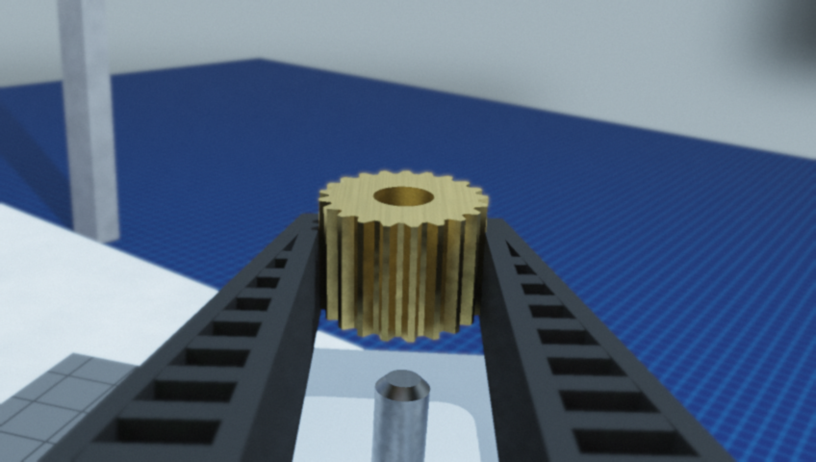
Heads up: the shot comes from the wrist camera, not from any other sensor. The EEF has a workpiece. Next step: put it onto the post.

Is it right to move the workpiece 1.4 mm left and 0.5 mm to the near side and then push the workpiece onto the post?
Not yet. That move goes the wrong way. Shift the workpiece 1.4 mm right and 0.5 mm to the near side. Then push it straight on.
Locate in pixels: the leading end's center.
[400, 302]
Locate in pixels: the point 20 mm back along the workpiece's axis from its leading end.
[403, 203]
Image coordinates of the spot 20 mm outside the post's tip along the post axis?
[409, 284]
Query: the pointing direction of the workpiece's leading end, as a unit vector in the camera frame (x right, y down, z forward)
[-0.03, 0.93, 0.37]
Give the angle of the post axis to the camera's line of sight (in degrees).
61°
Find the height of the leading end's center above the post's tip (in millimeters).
15.9 mm
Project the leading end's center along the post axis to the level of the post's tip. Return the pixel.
[396, 376]
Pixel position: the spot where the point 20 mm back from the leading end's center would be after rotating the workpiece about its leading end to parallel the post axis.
[407, 202]
